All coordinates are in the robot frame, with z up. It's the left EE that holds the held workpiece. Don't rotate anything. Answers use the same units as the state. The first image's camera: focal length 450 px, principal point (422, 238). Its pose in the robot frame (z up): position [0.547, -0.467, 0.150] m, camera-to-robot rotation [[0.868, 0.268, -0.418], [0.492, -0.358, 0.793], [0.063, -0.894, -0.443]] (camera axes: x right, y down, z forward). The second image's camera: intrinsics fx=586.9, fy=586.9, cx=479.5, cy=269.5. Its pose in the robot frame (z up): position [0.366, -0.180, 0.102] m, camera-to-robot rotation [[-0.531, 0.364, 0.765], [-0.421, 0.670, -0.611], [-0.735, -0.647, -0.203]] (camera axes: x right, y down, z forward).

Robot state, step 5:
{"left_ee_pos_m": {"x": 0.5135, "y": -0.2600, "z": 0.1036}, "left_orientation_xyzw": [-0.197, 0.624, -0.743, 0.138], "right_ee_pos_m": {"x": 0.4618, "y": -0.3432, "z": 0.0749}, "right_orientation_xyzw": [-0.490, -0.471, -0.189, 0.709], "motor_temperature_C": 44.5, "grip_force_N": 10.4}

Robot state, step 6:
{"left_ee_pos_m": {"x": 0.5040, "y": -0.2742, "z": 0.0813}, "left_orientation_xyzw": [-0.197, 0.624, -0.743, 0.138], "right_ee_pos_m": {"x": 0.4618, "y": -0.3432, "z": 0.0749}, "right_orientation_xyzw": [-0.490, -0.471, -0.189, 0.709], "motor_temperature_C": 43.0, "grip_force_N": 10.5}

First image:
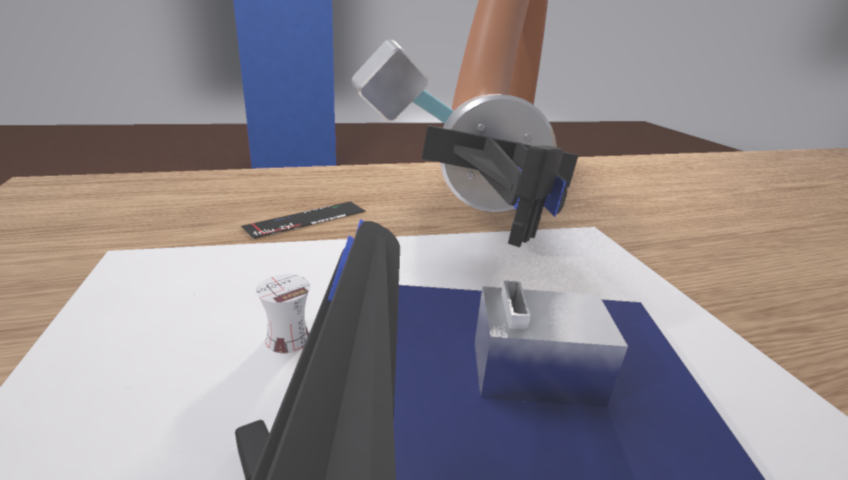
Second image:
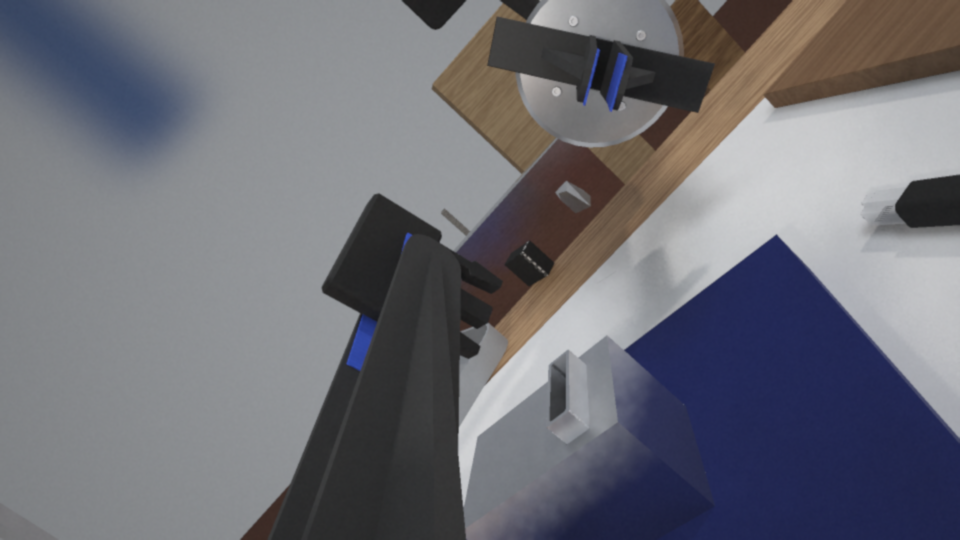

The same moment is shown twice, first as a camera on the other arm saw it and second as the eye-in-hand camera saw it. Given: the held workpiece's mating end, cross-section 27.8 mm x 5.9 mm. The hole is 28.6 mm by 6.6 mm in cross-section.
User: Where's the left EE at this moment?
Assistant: {"x": 0.5040, "y": -0.2742, "z": 0.0813}
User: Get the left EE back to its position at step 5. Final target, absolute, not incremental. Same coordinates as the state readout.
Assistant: {"x": 0.5135, "y": -0.2600, "z": 0.1036}
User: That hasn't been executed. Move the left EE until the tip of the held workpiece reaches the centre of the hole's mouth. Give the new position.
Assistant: {"x": 0.5064, "y": -0.2745, "z": 0.0502}
